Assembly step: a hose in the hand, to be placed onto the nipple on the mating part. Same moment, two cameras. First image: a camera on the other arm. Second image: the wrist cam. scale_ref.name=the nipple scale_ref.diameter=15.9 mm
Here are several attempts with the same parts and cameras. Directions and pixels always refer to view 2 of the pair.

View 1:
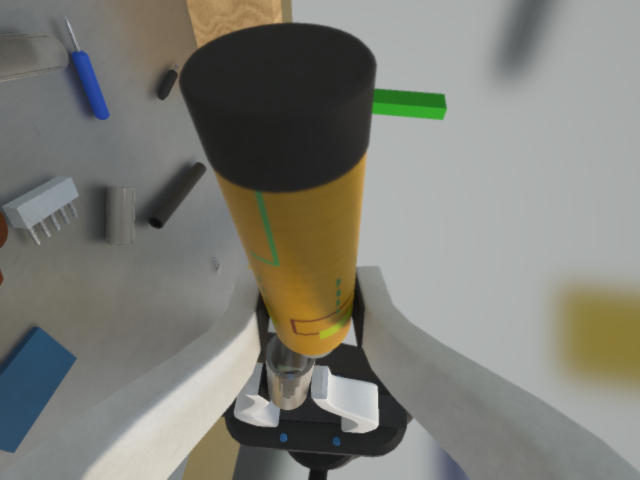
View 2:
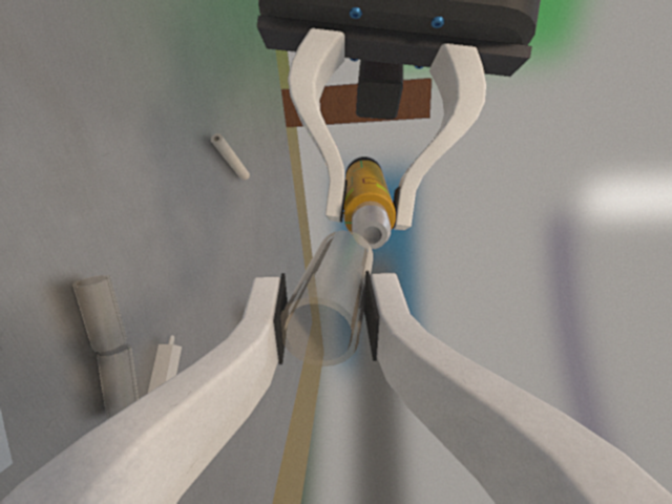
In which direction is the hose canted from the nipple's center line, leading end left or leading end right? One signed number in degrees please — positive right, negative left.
7
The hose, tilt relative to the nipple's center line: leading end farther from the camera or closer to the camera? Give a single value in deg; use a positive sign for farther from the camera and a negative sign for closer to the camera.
5
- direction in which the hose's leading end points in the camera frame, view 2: [0.16, -0.38, 0.91]
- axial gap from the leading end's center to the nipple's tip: 17.4 mm

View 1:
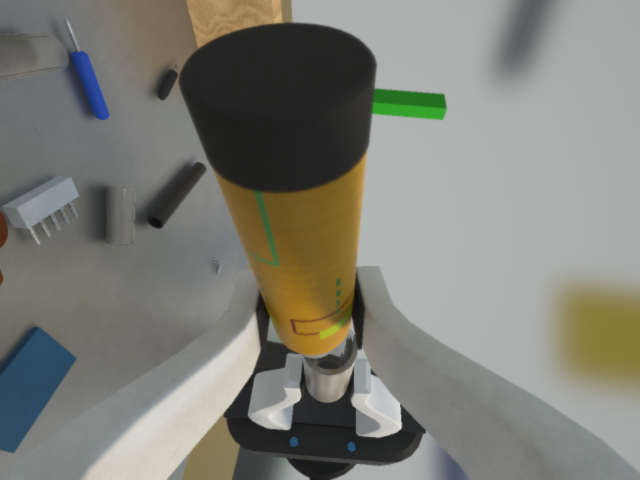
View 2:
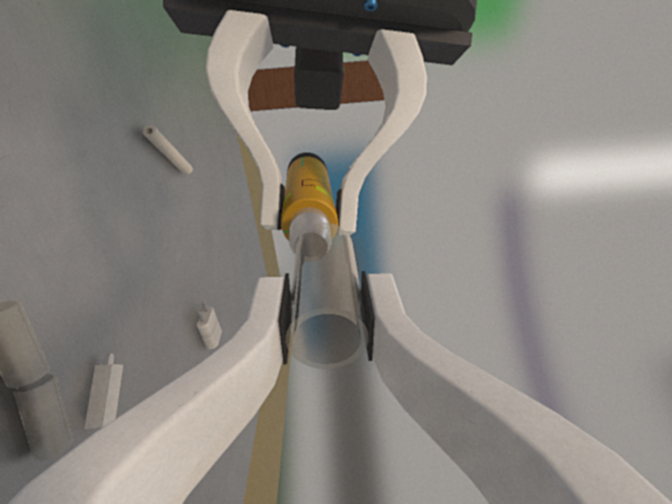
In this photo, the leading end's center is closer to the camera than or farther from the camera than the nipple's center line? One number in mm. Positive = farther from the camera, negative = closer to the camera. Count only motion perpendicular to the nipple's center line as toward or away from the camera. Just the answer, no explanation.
-1.0
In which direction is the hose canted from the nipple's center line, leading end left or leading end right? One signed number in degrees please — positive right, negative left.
2
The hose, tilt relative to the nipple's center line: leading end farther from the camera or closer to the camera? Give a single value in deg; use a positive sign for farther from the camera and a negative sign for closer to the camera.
0
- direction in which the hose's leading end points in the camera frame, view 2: [-0.04, -0.49, 0.87]
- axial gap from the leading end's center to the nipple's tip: 2.5 mm

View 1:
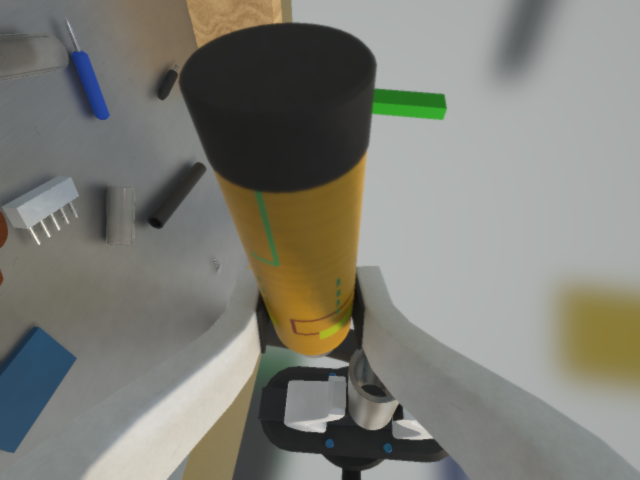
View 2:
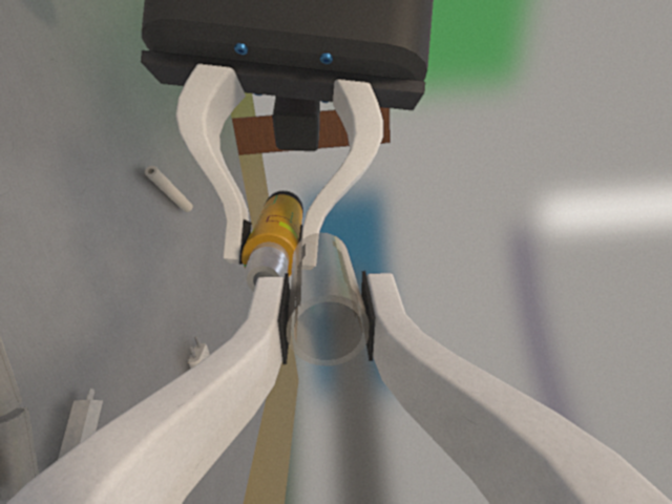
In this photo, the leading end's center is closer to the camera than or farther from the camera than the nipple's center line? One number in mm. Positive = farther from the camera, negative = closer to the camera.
-12.6
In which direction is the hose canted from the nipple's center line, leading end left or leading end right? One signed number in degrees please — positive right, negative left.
-1
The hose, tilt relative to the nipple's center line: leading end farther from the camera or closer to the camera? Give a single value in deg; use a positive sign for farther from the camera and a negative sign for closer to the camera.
3
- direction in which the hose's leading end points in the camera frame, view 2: [-0.08, -0.36, 0.93]
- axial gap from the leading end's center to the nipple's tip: 1.3 mm

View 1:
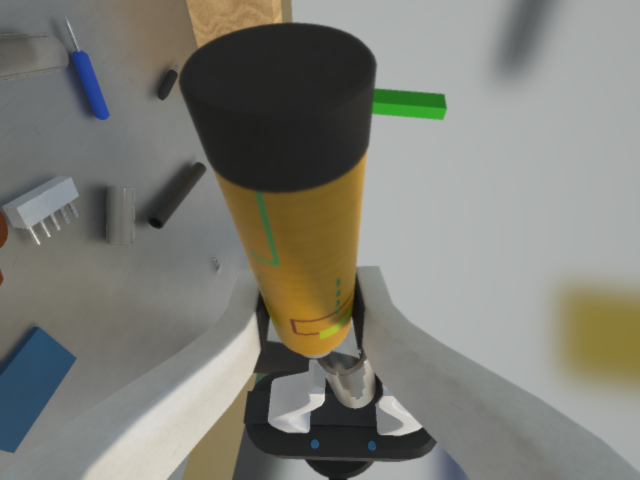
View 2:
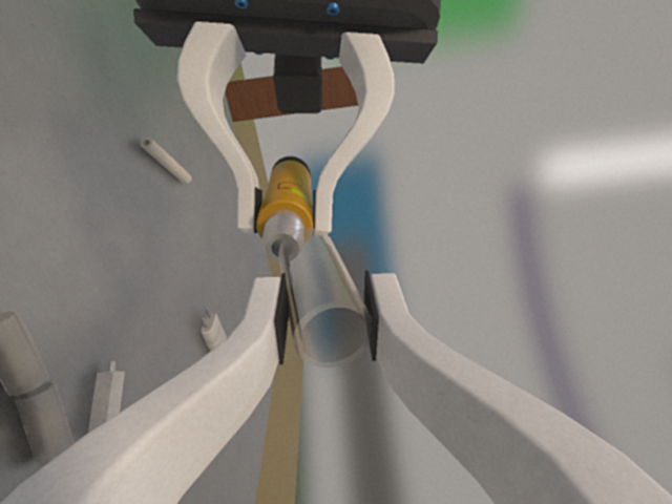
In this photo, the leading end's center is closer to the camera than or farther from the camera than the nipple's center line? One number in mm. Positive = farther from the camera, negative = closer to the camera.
-1.8
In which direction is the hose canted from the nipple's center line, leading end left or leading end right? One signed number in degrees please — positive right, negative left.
-8
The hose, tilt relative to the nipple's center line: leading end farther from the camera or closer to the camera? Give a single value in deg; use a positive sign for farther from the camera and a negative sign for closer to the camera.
4
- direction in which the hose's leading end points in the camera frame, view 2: [-0.22, -0.42, 0.88]
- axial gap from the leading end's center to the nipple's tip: 5.7 mm

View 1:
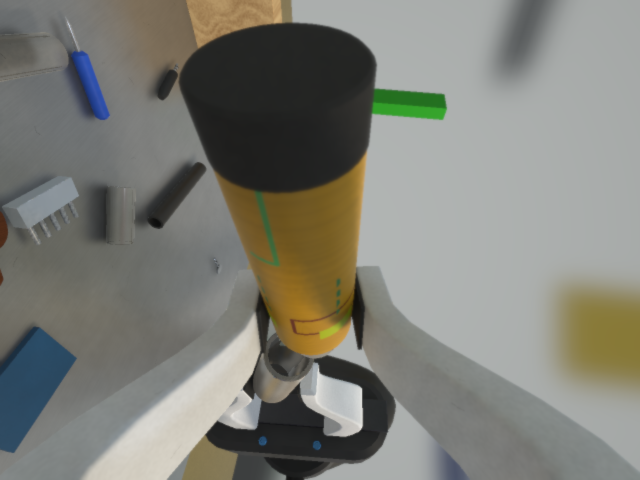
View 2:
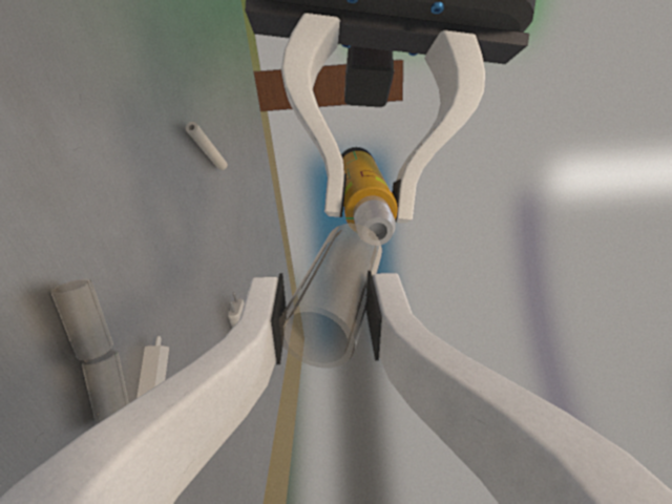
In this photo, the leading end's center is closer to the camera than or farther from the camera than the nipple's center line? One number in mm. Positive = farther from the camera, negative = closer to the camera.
-3.8
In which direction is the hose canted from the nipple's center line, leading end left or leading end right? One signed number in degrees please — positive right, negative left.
16
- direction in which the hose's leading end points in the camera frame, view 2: [0.25, -0.48, 0.84]
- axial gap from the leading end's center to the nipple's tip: 14.7 mm
